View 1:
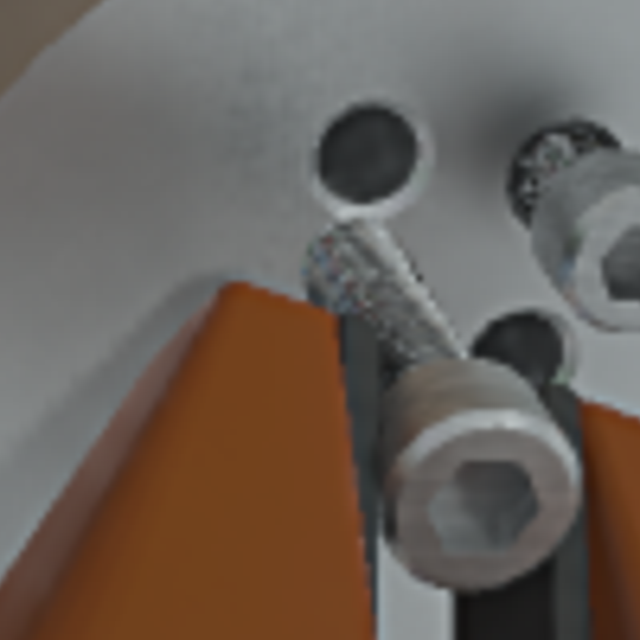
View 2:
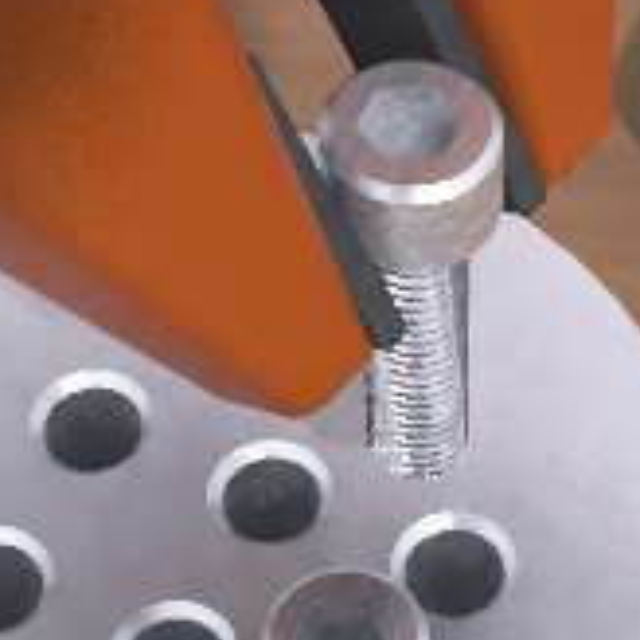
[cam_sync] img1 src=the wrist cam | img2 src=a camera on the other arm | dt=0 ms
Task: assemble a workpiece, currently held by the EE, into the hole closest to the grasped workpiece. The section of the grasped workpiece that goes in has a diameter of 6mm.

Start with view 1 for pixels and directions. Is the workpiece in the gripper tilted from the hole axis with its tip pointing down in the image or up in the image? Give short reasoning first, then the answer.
Tip at (351, 265)
20 mm back along its center line: (443, 432)
If it were straight, that would be at (458, 444)
The difference has a component of 13.7 px up in the image
At about 18.18 px/mm, that's 13.7 / 18.18 = 0.8 mm
Its tail end leans asin(0.8 / 20) = 2° that way, so its tip points down in the image
Final answer: down

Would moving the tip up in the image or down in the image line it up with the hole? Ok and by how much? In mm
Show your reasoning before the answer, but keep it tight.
Tip at (351, 265), hole at (371, 161)
Gap along the axis ≈ 8.1 mm
Pushed straight in, it lands at (317, 206)
Its miss has a component of 39.3 px down in the image
Scale that way ≈ 15.48 px/mm
Offset = 39.3 / 15.48 = 2.5 mm
Final answer: 2.5 mm up

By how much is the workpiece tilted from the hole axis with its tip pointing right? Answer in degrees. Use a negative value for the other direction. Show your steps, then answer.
Tip at (351, 265)
20 mm back along its center line: (443, 432)
If it were straight, that would be at (458, 444)
The difference has a component of 14.7 px left
At about 20.45 px/mm, that's 14.7 / 20.45 = 0.7 mm
Its tail end leans asin(0.7 / 20) = 2° that way, so its tip points right
Final answer: 2
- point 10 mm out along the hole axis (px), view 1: (418, 231)
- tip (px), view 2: (418, 441)
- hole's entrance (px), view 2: (453, 566)
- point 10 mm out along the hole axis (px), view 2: (445, 478)
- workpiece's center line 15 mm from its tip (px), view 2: (414, 279)
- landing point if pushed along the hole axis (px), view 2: (426, 514)
